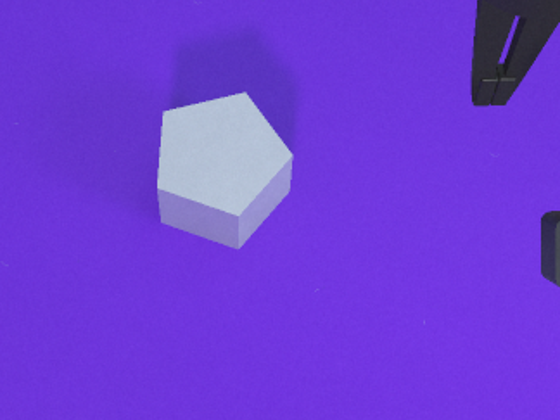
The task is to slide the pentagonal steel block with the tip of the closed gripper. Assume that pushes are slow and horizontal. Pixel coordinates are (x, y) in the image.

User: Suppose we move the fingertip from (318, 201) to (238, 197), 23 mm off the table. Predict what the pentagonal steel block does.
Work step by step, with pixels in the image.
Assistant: In the image, it goes mostly left.
The center of mass is at (219, 170).
The push's line passes below the center of mass.
Pushing left, below the center of mass, turns it clockwise.
Answer: It slides, and turns clockwise by about 25° (seen from above).
